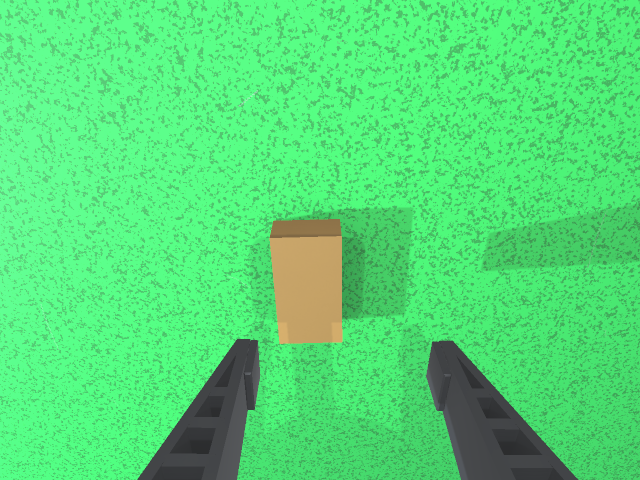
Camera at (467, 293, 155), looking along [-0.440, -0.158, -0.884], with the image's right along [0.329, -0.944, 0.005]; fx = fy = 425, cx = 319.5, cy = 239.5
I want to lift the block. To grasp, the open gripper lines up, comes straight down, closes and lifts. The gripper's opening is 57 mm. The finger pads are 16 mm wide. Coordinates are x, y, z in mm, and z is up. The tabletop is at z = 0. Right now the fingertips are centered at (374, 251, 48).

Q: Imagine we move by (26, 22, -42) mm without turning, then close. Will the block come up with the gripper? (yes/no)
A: yes

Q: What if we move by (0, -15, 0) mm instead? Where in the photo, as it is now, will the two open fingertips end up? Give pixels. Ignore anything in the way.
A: (302, 368) and (469, 369)

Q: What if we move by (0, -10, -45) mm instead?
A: (294, 289) and (426, 290)

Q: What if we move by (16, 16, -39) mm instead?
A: (243, 247) and (388, 249)

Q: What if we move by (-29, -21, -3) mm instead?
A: (294, 420) and (443, 421)
